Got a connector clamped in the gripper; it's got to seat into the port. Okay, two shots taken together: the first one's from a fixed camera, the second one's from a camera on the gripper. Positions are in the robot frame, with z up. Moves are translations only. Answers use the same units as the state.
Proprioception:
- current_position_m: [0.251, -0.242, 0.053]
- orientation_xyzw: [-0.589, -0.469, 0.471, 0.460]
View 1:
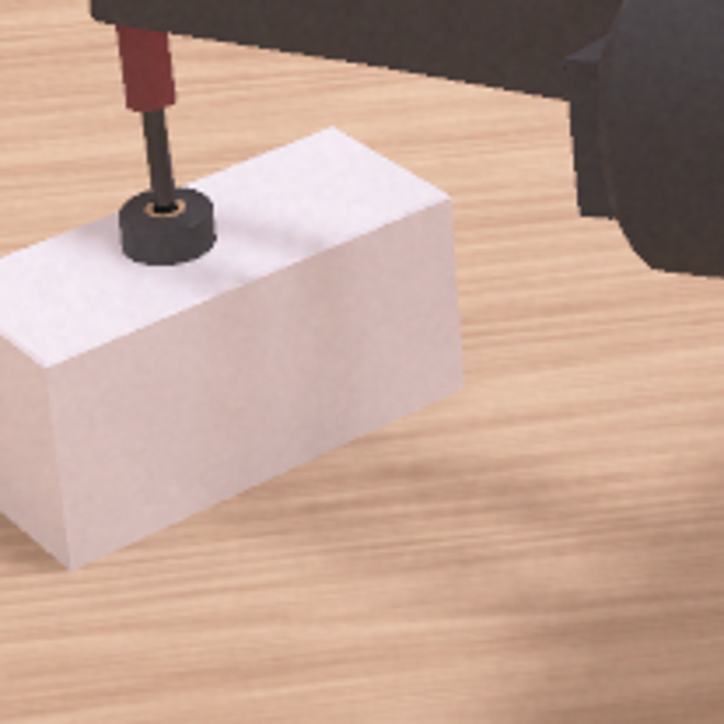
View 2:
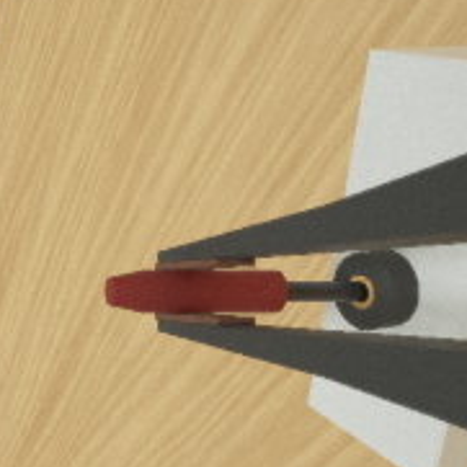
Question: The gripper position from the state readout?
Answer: [0.251, -0.242, 0.053]
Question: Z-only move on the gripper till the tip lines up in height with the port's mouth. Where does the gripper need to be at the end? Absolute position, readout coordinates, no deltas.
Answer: [0.251, -0.242, 0.053]
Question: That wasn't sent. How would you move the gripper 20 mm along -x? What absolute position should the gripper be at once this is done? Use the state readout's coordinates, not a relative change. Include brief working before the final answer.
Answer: Now at [0.251, -0.242, 0.053]
Move by [-0.020, 0.000, 0.000]
x: 0.251 - 0.020 = 0.231
y: -0.242 + 0.000 = -0.242
z: 0.053 + 0.000 = 0.053
=> [0.231, -0.242, 0.053]
